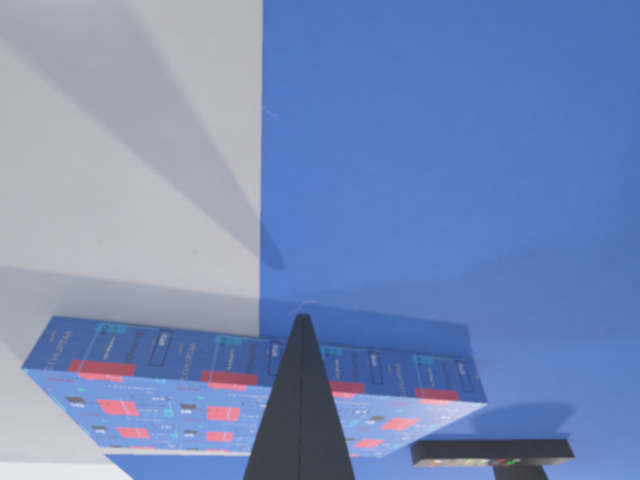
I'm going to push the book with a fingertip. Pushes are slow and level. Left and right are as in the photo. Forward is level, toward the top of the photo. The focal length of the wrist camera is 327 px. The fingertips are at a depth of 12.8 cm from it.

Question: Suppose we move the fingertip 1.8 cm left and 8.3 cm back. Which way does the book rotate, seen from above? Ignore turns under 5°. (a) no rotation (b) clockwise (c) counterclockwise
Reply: a

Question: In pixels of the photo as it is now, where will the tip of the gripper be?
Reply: [277, 390]

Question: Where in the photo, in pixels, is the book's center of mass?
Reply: [267, 408]
